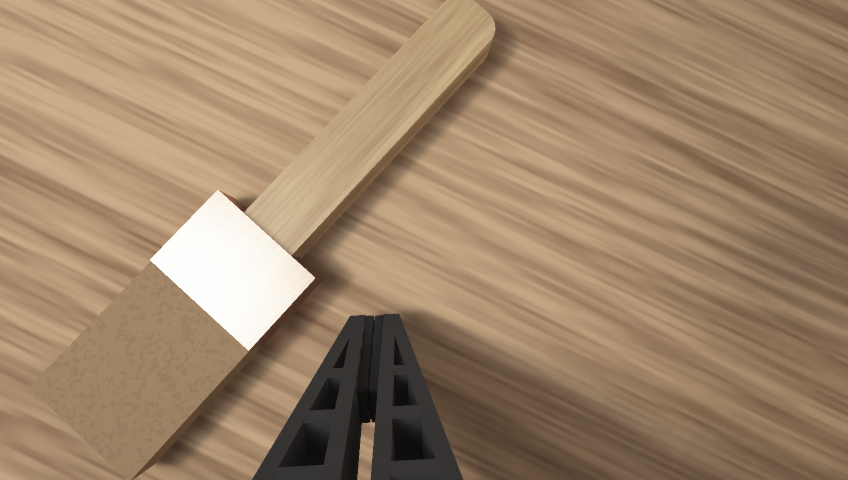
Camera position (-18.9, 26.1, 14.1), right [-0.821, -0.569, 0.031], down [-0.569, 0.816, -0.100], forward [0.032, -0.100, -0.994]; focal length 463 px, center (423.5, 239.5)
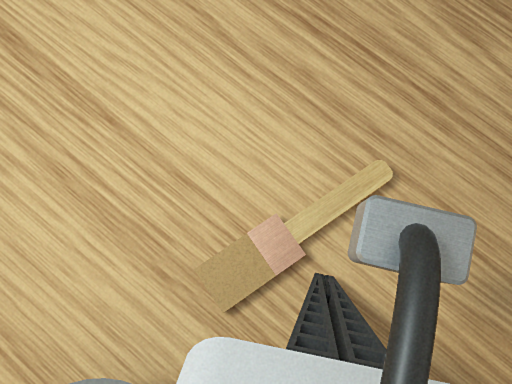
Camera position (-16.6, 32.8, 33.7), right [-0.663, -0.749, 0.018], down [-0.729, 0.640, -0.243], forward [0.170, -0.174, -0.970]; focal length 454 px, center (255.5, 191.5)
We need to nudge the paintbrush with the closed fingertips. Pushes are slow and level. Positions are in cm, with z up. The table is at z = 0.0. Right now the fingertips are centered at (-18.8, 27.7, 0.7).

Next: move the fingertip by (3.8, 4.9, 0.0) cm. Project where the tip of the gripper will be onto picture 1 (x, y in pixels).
(158, 396)

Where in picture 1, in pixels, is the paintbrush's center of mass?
(269, 240)

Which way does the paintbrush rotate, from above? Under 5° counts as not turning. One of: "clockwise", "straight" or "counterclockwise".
clockwise
